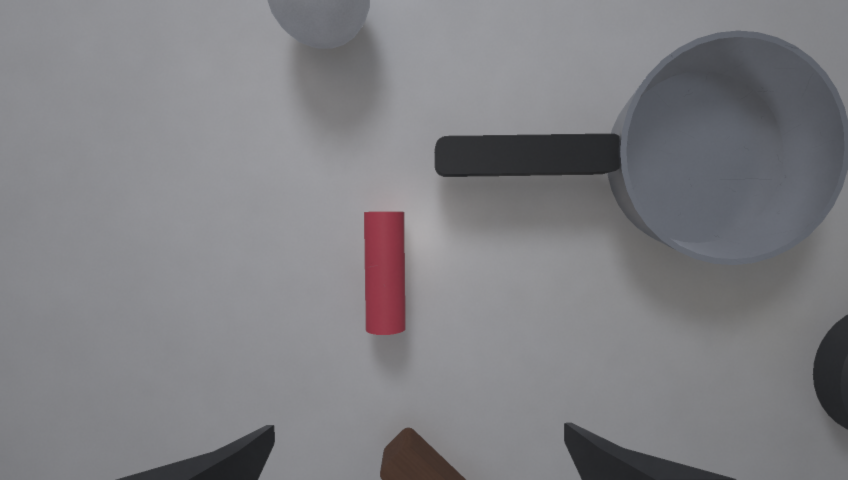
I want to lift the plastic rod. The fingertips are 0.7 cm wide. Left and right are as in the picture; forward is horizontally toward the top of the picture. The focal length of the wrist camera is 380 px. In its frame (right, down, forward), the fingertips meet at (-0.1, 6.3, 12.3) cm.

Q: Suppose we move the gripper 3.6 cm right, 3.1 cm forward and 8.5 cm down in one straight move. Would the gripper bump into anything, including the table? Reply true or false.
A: false
